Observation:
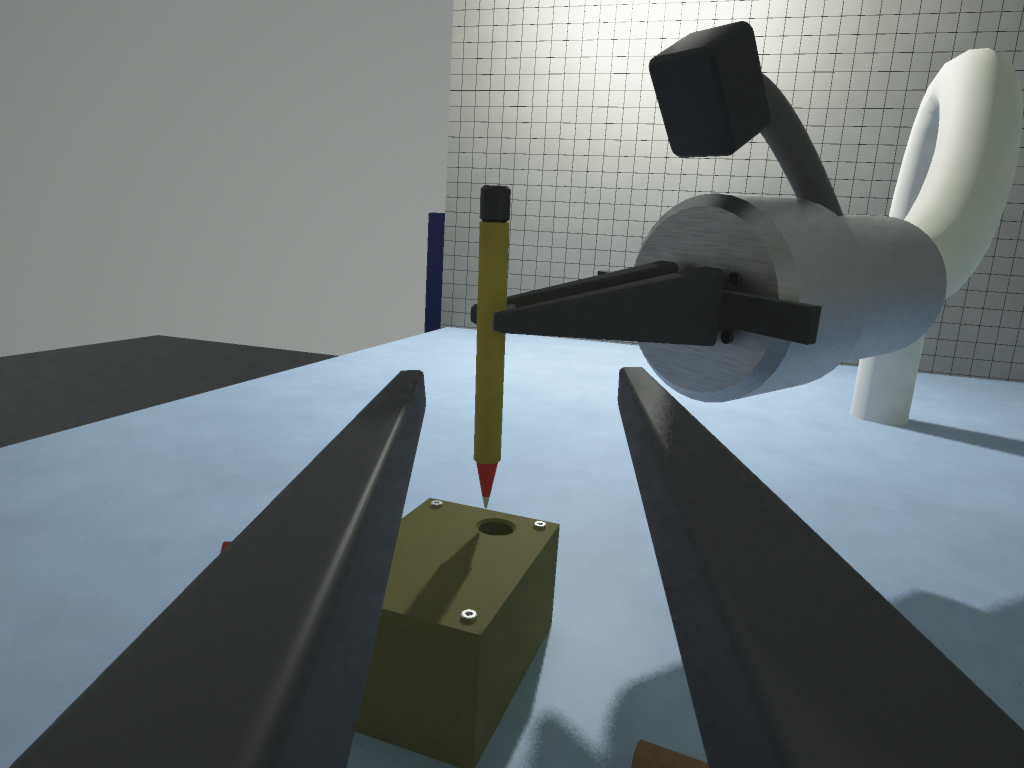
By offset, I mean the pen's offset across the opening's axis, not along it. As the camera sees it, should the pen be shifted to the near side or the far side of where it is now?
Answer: the near side
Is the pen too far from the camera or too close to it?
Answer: Too far from the camera, by 1.4 mm.
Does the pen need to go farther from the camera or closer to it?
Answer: Closer to the camera, by 1.4 mm.
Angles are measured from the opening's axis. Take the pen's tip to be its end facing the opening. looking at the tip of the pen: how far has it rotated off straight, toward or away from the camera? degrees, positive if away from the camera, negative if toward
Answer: +4°
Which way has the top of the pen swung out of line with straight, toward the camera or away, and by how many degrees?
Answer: Toward the camera, 4°
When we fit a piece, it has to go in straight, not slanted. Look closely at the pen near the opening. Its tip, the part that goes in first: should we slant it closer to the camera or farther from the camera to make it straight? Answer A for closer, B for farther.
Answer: A
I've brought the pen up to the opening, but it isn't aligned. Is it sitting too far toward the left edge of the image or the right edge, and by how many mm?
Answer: The left edge, 3.9 mm
